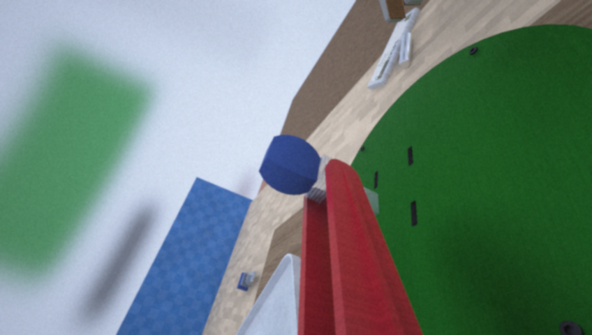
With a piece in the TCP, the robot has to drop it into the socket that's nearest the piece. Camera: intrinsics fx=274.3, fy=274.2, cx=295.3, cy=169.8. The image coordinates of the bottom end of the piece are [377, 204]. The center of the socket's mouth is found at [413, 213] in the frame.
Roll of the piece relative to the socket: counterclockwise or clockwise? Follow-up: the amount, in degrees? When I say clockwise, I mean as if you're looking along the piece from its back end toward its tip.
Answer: counterclockwise, 9 degrees
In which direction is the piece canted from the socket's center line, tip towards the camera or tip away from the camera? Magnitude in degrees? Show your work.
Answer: Tip at [377, 204]
50 mm back along its center line: [303, 170]
If it were straight, that would be at [304, 170]
The difference has a component of 1.2 px away from the camera
At about 0.46 px/mm, that's 1.2 / 0.46 = 2.6 mm
Its back end leans asin(2.6 / 50) = 3° that way, so its tip points towards the camera
Answer: towards, 3 degrees
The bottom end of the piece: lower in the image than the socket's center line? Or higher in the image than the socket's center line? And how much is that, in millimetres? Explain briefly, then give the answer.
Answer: Tip at [377, 204], socket at [413, 213]
Gap along the axis ≈ 25.0 mm
Pushed straight in, it lands at [409, 219]
Its miss has a component of 7.4 px down in the image
Scale that way ≈ 1.61 px/mm
Offset = 7.4 / 1.61 = 4.6 mm
Answer: lower, 4.6 mm
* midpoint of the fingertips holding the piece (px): [329, 178]
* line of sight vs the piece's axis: 62 degrees
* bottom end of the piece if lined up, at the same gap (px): [381, 197]
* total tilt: 3 degrees
